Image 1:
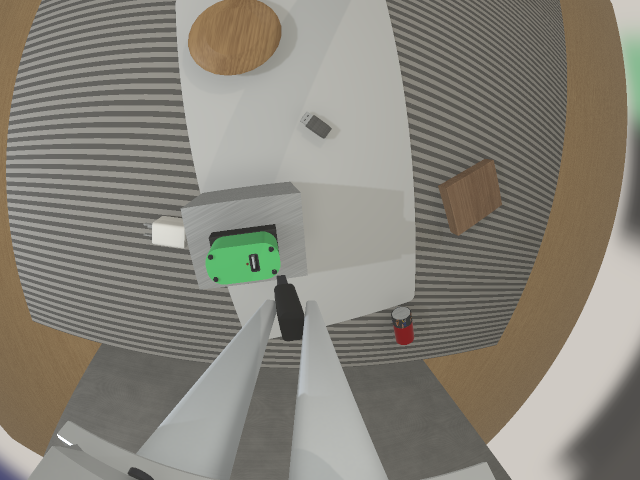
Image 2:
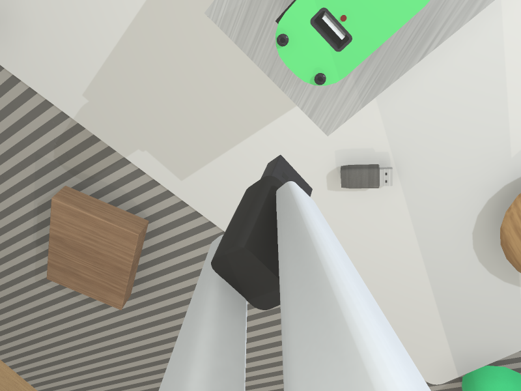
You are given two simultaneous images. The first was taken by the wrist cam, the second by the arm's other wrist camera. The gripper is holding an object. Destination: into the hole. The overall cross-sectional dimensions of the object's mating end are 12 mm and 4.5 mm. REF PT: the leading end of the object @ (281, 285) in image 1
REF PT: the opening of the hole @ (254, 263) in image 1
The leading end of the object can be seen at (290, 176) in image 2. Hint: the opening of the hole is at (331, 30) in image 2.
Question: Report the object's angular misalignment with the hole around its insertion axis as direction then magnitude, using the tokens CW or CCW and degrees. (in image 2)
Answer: CW 4.2
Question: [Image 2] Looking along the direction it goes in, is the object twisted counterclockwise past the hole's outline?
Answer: No.
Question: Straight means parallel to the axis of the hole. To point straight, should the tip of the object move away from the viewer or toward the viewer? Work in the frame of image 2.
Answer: away
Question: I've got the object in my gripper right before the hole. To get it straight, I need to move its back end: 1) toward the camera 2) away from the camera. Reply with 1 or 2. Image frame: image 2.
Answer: 1
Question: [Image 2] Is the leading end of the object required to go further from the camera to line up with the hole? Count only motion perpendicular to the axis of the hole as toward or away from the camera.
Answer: no
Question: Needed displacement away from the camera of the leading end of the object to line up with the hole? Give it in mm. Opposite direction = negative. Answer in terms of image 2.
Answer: -20.5
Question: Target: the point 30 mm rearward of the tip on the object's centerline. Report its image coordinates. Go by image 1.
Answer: (291, 319)
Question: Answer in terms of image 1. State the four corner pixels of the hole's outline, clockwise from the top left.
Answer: (249, 255), (256, 254), (259, 270), (252, 271)
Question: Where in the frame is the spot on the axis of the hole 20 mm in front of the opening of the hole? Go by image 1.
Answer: (254, 275)
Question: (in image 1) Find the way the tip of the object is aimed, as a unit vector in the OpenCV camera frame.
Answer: [-0.26, -0.32, 0.91]
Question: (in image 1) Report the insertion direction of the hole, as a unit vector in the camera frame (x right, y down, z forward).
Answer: [-0.21, -0.32, 0.92]
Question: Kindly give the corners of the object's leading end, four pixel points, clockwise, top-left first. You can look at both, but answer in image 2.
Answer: (267, 163), (280, 153), (313, 188), (299, 197)
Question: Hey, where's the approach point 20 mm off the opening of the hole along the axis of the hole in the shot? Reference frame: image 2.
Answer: (325, 46)
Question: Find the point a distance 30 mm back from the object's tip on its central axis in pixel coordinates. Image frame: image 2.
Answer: (258, 260)
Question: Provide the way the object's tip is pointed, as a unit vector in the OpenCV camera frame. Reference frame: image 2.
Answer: [0.25, -0.56, 0.79]
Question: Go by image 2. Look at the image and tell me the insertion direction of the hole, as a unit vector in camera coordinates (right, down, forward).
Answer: [0.22, -0.54, 0.81]
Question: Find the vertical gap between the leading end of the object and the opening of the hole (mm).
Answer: 60.6 mm
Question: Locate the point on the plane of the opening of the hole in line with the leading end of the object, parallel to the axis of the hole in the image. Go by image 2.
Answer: (318, 89)
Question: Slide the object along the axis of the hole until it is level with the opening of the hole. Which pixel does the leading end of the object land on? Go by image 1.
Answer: (275, 245)
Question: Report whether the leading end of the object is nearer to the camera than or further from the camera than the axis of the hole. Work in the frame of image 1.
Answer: nearer
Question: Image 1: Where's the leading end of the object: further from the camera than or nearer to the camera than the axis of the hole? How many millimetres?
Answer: nearer, 13.5 mm
